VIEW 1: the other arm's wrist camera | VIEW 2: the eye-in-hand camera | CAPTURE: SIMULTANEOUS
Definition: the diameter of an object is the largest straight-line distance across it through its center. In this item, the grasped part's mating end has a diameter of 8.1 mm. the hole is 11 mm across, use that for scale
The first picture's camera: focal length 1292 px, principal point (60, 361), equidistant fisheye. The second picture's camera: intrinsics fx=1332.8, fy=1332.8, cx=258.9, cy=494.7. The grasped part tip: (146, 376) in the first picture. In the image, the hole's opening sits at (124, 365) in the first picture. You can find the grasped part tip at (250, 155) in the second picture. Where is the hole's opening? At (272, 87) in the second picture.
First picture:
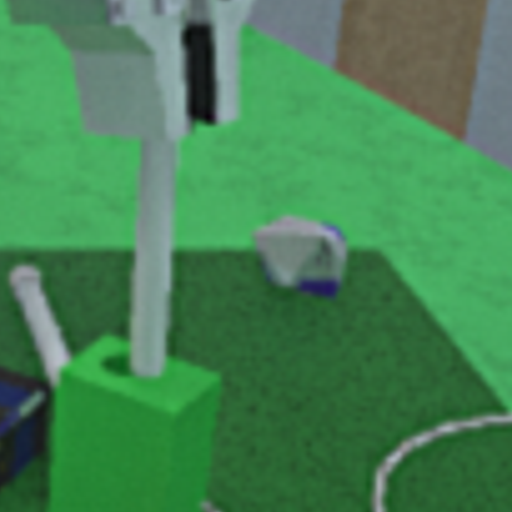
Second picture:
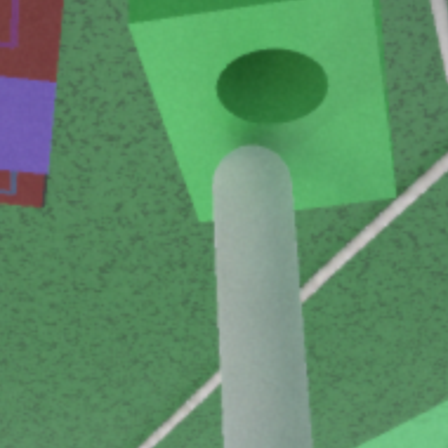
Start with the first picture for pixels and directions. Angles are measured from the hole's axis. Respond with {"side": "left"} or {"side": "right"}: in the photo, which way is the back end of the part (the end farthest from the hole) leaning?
{"side": "left"}

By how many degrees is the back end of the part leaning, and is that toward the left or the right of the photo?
2°, toward the left.

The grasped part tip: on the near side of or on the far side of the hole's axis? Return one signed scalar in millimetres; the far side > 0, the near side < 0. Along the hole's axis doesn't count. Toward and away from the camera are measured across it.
-7

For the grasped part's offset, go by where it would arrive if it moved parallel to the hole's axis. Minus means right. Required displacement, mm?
5 mm

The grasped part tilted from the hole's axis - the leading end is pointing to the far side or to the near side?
near side

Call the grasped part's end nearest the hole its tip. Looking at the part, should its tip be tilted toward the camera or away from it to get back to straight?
away

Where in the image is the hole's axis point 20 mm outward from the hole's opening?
(131, 288)

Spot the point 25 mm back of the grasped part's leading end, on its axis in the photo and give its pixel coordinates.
(152, 275)

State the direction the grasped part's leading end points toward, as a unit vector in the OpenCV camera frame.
[-0.03, 0.90, 0.44]

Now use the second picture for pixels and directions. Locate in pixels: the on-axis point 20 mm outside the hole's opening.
(279, 262)

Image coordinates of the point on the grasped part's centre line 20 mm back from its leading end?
(260, 317)

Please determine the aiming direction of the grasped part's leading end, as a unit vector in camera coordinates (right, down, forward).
[-0.05, -0.89, 0.45]

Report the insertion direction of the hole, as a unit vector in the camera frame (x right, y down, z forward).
[-0.03, -0.92, 0.39]

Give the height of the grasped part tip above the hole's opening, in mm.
2

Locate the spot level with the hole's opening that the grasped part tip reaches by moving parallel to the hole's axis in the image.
(249, 143)

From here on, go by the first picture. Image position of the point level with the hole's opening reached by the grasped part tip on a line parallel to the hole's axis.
(145, 382)

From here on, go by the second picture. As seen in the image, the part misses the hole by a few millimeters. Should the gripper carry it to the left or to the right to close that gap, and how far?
To the right, 2 mm

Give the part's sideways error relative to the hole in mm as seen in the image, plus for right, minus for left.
-2 mm

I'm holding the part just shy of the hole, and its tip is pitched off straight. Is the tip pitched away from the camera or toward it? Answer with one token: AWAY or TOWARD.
AWAY

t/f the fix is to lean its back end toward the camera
false
